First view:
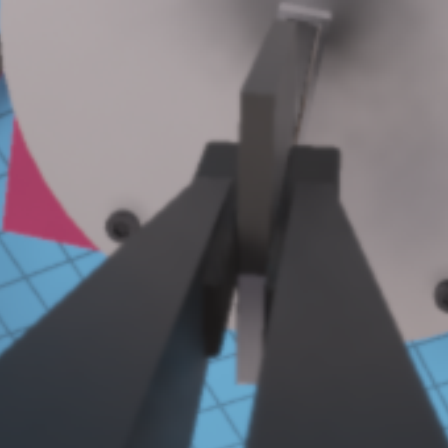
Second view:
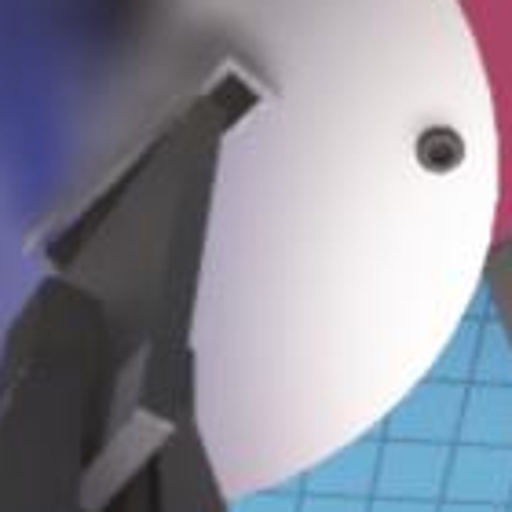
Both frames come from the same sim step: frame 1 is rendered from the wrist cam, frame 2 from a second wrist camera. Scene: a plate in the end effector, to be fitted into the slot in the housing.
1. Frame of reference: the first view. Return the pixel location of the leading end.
[282, 122]
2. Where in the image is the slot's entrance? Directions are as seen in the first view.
[281, 125]
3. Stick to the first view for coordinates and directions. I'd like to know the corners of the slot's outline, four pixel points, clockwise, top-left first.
[286, 21], [317, 27], [277, 222], [248, 216]
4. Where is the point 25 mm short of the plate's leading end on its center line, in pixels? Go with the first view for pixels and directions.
[273, 164]
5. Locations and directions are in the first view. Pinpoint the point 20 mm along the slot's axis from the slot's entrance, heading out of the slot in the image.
[272, 165]
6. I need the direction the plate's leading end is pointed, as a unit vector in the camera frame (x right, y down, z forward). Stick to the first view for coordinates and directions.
[0.08, -0.21, 0.98]
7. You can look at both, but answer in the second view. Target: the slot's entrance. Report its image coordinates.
[147, 182]
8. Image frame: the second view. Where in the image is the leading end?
[137, 199]
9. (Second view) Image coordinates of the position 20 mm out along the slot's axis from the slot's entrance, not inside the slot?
[134, 265]
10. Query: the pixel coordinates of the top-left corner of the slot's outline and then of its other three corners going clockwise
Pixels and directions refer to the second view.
[41, 256], [230, 75], [261, 102], [72, 278]
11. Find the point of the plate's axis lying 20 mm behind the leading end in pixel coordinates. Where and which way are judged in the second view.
[115, 292]
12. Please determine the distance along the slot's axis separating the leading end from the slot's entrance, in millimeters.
2.9
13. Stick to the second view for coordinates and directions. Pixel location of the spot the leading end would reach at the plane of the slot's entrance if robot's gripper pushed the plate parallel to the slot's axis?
[139, 188]
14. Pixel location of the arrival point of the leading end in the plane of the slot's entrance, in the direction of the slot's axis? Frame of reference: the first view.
[283, 117]
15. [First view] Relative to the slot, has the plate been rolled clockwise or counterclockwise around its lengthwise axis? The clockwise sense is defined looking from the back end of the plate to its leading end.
Counterclockwise
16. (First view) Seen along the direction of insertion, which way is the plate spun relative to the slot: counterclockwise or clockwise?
It's spun counterclockwise.
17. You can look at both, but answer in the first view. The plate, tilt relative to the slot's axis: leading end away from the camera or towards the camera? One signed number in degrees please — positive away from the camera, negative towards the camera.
5
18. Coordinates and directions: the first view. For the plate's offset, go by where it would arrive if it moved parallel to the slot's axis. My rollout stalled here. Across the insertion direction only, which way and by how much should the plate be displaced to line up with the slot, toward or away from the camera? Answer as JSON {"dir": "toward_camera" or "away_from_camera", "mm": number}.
{"dir": "away_from_camera", "mm": 1.5}
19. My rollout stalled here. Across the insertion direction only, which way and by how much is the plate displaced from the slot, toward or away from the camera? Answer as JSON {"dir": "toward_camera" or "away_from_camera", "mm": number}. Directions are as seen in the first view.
{"dir": "toward_camera", "mm": 1.5}
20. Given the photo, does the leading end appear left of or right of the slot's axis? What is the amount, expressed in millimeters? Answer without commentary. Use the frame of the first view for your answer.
0.1 mm right
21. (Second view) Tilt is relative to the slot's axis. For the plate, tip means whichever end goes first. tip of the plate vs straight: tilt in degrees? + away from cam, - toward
-4°
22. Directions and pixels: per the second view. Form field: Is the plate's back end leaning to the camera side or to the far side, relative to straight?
The back end leans 4° to the far side.
